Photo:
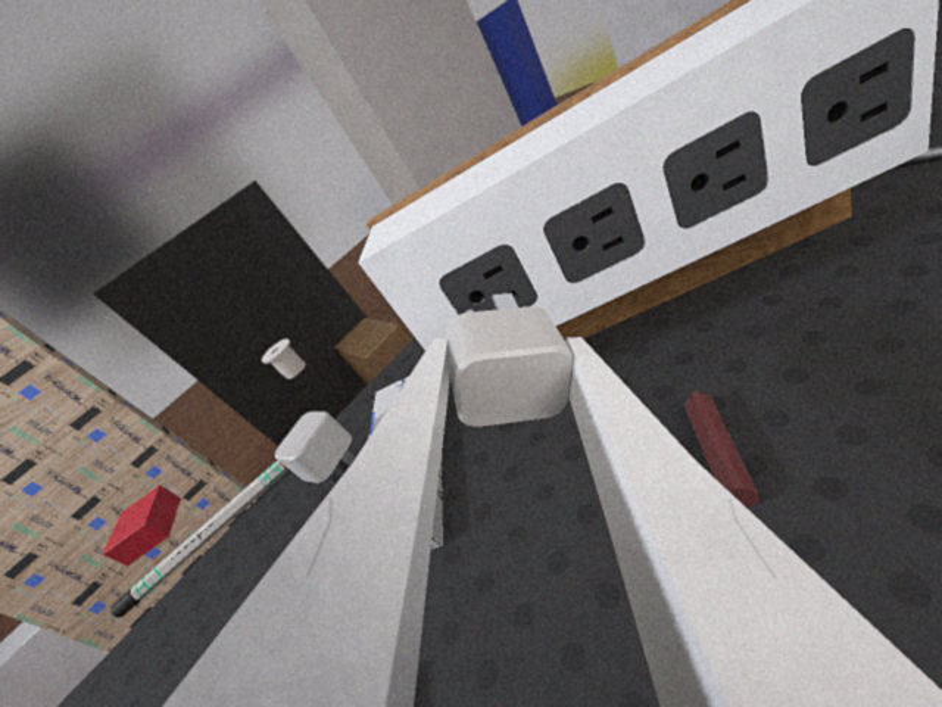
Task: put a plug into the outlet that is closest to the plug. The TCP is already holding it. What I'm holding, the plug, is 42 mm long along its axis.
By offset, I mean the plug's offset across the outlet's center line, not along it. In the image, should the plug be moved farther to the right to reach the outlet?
Yes
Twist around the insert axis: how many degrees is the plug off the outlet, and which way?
28°, clockwise
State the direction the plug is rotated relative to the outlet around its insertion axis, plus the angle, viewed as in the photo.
clockwise, 28°
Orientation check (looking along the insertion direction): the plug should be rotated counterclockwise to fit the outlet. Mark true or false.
True
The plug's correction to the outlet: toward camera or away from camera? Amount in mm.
Away from camera, 7 mm.
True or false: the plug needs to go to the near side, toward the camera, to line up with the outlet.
False
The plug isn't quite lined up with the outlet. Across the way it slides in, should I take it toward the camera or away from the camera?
away
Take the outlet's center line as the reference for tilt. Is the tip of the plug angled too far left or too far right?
Too far left
